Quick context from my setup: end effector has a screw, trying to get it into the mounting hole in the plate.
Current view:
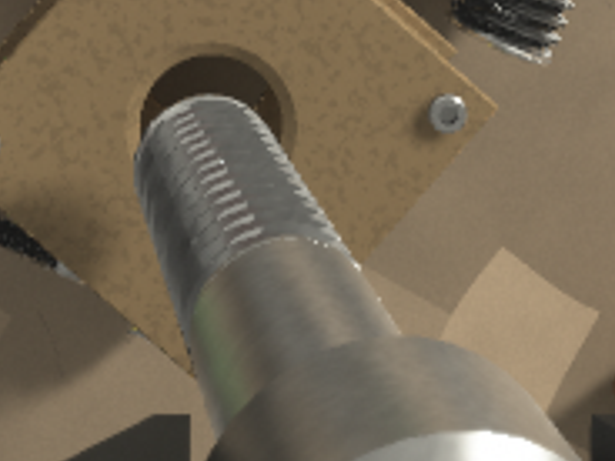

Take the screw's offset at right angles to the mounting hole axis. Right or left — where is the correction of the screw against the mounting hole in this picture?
Right
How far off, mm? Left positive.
1 mm
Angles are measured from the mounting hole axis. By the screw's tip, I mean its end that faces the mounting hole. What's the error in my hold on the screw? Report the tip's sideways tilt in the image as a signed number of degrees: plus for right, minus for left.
-10°
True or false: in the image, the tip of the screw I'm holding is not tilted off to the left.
False
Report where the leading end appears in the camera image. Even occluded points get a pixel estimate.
(204, 164)
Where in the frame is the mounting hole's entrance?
(211, 128)
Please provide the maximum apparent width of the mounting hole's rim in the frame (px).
144 px
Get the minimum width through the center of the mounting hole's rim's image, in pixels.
143 px
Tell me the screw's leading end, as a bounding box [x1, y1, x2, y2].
[138, 97, 270, 231]
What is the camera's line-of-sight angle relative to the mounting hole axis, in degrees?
19°
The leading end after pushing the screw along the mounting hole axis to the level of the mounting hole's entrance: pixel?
(203, 128)
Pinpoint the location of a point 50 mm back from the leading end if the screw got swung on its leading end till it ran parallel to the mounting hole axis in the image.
(210, 360)
